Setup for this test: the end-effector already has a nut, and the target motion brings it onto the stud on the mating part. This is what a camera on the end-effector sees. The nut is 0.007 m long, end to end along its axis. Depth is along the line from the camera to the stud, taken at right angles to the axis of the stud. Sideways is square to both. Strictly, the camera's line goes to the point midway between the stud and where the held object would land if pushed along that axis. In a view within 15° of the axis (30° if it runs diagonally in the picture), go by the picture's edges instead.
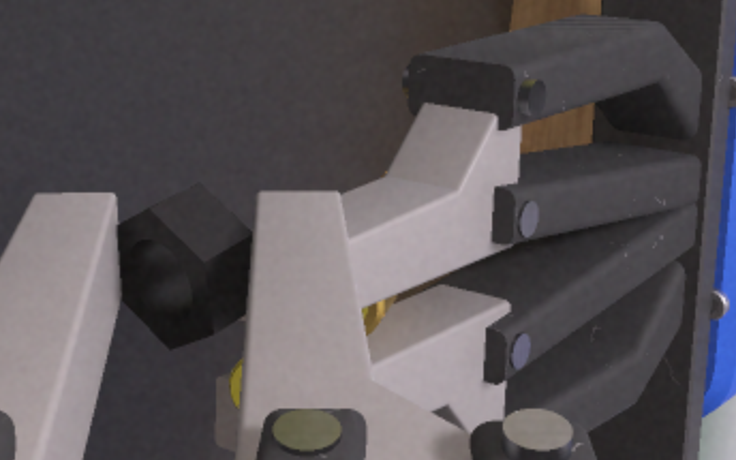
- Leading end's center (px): [211, 251]
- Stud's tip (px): [264, 392]
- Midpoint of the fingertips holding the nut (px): [188, 243]
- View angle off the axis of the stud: 32 degrees
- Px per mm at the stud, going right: 10.0
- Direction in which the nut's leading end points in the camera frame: [0.67, -0.34, 0.66]
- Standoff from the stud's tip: 4.2 mm
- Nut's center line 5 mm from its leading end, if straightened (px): [191, 269]
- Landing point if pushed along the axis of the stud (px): [226, 237]
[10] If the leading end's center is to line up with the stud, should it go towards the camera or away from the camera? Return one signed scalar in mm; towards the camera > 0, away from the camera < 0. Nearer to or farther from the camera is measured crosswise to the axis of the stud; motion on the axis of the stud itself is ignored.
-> -10.1
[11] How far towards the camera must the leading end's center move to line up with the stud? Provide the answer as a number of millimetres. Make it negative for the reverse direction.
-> -10.1
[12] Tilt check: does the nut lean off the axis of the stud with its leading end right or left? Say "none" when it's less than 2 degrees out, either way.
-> Right
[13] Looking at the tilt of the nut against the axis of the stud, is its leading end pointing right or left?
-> Right
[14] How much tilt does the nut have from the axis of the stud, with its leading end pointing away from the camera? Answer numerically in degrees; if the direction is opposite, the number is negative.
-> -22
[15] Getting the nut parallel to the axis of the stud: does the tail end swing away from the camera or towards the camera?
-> Towards
